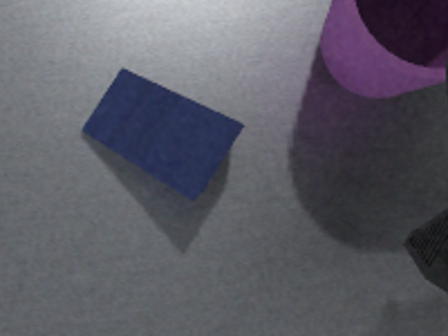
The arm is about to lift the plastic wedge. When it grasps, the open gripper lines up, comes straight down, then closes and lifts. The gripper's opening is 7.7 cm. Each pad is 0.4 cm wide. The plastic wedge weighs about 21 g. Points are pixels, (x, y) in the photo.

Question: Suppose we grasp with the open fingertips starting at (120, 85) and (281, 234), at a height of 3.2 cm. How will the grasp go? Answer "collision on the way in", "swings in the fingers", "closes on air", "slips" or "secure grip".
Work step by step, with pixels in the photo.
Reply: Way in: clear.
Between the pads: nothing. They close 0.3 cm short of it.
Answer: closes on air
